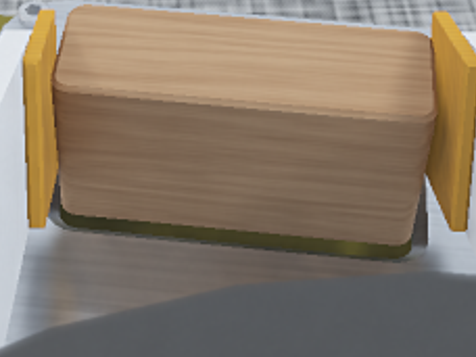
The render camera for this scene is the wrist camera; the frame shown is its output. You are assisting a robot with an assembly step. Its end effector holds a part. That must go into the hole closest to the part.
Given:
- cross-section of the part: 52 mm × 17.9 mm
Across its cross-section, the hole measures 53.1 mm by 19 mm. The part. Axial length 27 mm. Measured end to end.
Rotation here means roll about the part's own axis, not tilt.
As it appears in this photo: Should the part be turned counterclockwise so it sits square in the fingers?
Yes
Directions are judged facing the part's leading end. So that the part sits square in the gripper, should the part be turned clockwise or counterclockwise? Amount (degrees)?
7° clockwise
